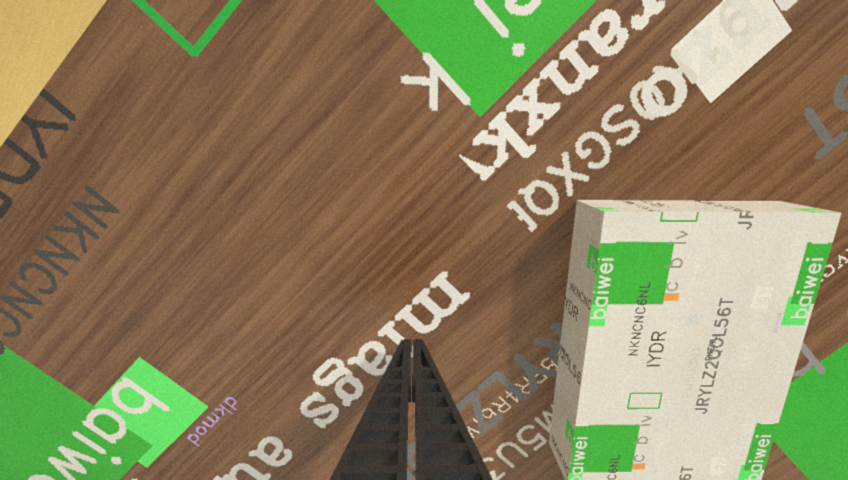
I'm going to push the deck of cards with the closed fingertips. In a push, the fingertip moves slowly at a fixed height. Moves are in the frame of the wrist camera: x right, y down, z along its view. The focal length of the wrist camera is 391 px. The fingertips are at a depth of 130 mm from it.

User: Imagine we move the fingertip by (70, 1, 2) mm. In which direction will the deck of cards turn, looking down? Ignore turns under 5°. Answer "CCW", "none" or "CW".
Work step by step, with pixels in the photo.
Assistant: The push goes from (412, 346) to (619, 347).
In the photo, it goes mostly right.
The center of mass is at (671, 346).
The push's line passes through the center of mass.
Pushing right, through the center of mass, slides it with almost no turn.
Answer: none
